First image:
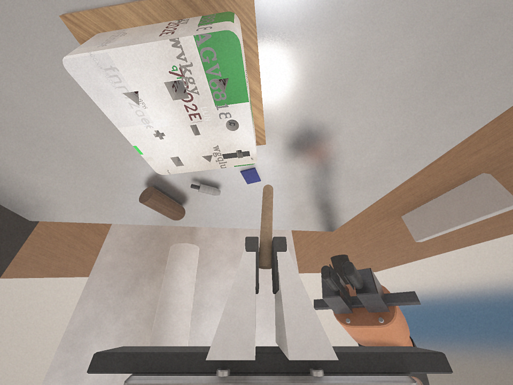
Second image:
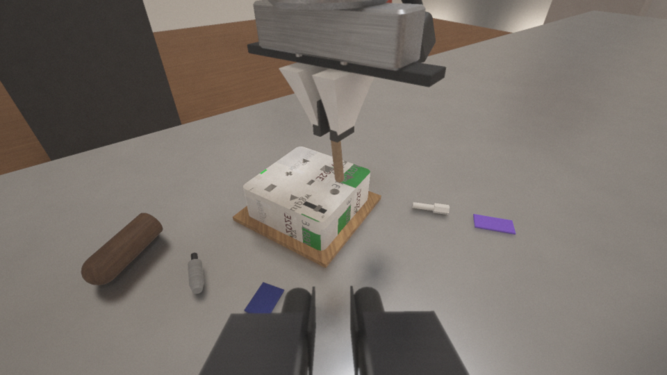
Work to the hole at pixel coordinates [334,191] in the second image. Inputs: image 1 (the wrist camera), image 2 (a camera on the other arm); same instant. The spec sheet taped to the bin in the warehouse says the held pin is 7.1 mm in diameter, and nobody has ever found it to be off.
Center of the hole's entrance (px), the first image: [232, 125]
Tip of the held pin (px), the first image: [268, 185]
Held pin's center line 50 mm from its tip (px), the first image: [265, 260]
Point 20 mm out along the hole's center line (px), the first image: [231, 144]
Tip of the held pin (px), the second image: [339, 181]
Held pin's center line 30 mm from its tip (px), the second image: [336, 146]
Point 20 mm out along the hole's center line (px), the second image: [334, 173]
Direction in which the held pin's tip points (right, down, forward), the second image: [0.09, 0.83, 0.56]
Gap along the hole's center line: 35.6 mm
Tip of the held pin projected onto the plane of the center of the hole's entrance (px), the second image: [338, 216]
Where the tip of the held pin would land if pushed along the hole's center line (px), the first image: [264, 150]
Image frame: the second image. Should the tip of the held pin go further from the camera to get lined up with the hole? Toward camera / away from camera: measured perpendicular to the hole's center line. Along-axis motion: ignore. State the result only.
Yes
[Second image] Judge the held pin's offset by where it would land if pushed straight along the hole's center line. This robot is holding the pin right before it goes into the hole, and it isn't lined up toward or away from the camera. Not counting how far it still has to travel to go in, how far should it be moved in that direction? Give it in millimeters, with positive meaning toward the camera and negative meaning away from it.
-32.8 mm
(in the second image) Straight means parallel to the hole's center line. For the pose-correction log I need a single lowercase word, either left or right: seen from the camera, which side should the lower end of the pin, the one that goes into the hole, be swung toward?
left
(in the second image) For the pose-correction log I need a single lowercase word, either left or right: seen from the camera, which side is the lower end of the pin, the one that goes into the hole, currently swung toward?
right
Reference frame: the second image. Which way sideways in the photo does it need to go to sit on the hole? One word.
left
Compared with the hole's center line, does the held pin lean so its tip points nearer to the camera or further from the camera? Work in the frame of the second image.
Nearer
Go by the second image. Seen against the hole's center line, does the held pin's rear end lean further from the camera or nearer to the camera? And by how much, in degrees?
Further, 4°
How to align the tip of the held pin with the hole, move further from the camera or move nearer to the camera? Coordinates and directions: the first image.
Nearer
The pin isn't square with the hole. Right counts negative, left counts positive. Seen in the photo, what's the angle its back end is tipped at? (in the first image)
7°
